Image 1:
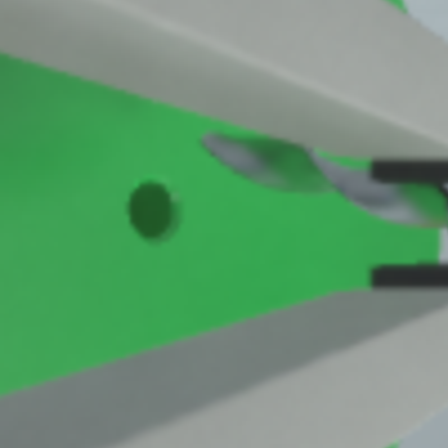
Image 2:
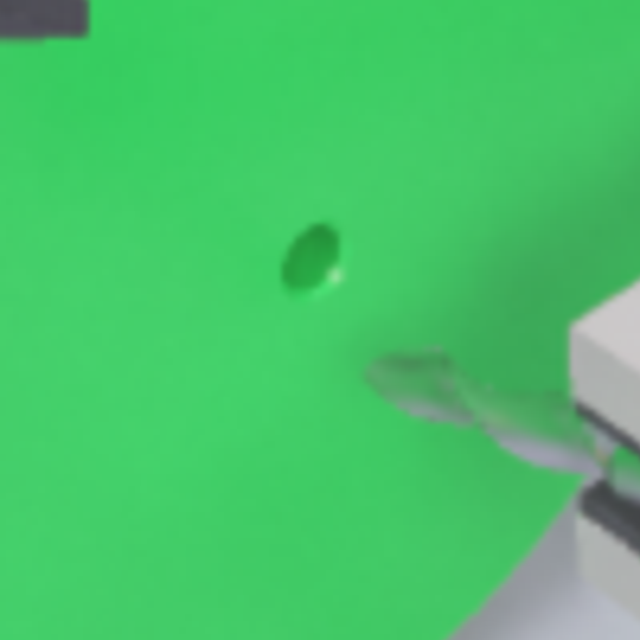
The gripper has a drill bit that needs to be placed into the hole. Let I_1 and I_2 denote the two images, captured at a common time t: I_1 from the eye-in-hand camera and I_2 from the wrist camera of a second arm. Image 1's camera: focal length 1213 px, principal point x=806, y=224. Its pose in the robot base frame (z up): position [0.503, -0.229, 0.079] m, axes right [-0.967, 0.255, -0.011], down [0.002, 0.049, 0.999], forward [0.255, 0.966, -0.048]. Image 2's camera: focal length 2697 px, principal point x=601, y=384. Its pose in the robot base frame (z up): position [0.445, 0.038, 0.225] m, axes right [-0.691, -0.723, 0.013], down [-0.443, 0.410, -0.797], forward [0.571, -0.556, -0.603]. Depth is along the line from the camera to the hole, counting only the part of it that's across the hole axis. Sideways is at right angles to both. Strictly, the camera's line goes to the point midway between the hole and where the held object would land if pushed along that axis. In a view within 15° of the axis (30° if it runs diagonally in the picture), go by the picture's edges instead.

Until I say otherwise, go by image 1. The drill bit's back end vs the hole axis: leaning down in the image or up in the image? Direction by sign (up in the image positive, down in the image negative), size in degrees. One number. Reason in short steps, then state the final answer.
Leading end at x=220, y=145
30 mm back along its center line: x=419, y=199
If it were straight, that would be at x=428, y=141
The difference has a component of 57.9 px down in the image
At about 8.23 px/mm, that's 57.9 / 8.23 = 7.0 mm
Its back end leans asin(7.0 / 30) = 13° that way, so its leading end points up in the image
Final answer: -13
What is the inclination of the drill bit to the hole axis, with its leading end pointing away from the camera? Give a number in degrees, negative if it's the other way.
2
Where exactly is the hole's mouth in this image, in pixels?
x=156, y=209
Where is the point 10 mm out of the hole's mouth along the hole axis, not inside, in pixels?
x=220, y=208
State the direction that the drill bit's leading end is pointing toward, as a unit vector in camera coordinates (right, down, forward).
[-0.94, -0.23, 0.26]
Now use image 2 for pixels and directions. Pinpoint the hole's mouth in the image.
x=316, y=262
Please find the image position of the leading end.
x=390, y=367
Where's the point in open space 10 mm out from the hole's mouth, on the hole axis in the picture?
x=379, y=304
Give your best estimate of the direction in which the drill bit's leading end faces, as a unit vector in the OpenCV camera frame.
[-0.68, -0.24, 0.70]
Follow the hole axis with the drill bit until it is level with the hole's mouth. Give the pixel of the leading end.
x=325, y=323
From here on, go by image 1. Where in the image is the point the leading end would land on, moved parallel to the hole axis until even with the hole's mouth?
x=153, y=147
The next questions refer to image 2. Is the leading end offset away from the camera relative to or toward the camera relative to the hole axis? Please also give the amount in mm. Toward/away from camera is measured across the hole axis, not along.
Away, 6.6 mm
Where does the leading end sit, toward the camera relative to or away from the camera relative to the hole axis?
Away
